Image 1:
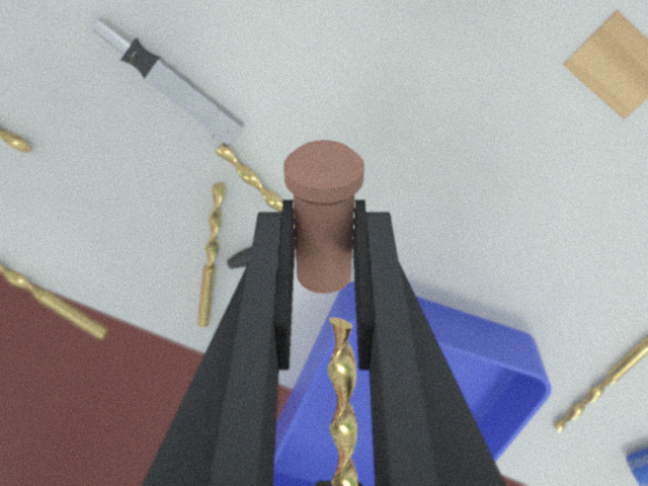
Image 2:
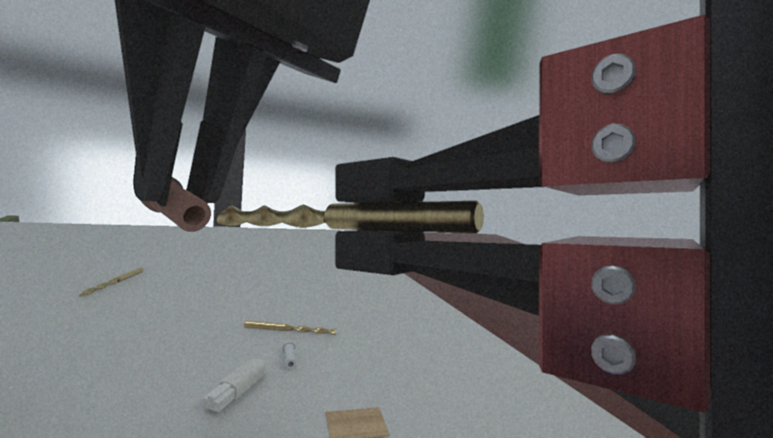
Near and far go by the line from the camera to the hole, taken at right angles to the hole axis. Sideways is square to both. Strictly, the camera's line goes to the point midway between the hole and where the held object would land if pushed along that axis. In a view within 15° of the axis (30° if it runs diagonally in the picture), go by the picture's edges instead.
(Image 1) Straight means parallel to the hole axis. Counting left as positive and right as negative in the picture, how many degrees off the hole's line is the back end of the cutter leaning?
-2°

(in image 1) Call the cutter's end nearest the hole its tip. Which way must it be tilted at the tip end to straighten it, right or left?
right

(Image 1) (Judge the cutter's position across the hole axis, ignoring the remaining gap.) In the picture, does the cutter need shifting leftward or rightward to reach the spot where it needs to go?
It needs shifting leftward.

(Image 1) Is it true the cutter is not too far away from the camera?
Yes

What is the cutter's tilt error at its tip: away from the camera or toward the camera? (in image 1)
The tip is off by 19° away from the camera.
